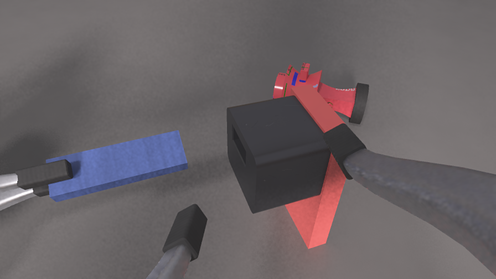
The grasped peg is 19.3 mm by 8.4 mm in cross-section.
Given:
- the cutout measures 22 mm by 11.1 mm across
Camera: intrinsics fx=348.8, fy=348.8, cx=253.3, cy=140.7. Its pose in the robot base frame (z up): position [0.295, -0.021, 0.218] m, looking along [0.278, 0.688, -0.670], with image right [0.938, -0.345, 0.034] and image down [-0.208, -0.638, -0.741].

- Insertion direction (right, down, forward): [0.94, -0.21, 0.28]
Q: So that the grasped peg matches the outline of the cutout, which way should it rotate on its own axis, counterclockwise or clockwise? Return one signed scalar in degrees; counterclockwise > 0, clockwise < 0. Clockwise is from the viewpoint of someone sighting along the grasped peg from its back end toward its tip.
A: 22.5
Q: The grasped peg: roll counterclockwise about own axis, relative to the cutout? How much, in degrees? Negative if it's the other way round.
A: -22.5
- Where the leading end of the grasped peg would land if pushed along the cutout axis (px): (234, 138)
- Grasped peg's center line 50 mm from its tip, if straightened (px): (81, 171)
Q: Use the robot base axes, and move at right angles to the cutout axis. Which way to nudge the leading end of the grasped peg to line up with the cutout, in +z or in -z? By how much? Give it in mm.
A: +z, 0.2 mm
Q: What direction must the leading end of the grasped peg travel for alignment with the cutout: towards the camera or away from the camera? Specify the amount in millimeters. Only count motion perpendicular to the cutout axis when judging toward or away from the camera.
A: Unclear from this view: somewhere between 11.0 mm towards and 1.0 mm towards. I'd look again from closer, or from another side.
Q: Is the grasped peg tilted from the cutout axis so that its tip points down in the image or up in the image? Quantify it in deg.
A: Up, 1.3°
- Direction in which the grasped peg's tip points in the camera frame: [0.94, -0.23, 0.26]
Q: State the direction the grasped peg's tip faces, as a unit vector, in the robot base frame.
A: [1.00, 0.00, 0.03]
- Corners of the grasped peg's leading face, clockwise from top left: (178, 130), (187, 162), (187, 168), (179, 137)
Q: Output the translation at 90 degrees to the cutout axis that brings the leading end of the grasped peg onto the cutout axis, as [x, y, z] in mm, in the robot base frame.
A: [0.0, -6.4, 0.2]
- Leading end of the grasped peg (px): (183, 149)
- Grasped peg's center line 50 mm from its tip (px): (82, 173)
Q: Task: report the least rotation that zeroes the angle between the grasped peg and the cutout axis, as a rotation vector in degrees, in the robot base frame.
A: [0, 2, 0]
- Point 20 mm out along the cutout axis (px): (202, 153)
